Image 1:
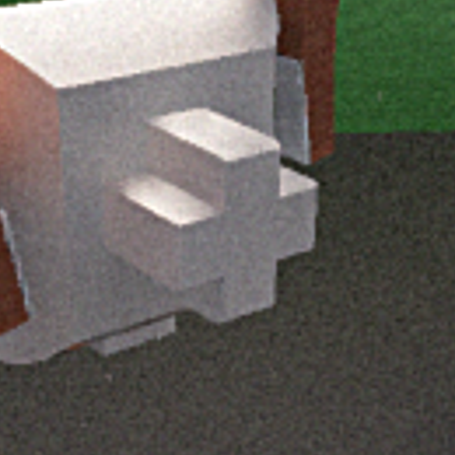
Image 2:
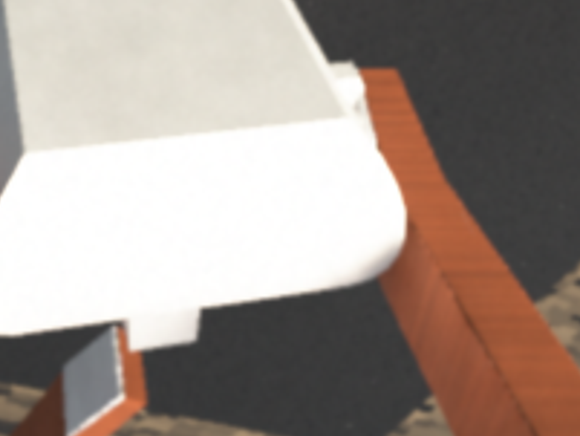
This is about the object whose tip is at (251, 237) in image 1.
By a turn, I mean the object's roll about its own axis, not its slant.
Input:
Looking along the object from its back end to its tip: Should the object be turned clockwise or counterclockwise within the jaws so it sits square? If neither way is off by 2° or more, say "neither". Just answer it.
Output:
clockwise

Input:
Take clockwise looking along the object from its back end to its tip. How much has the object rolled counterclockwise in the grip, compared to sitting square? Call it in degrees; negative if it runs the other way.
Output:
11.7

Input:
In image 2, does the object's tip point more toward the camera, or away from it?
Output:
away
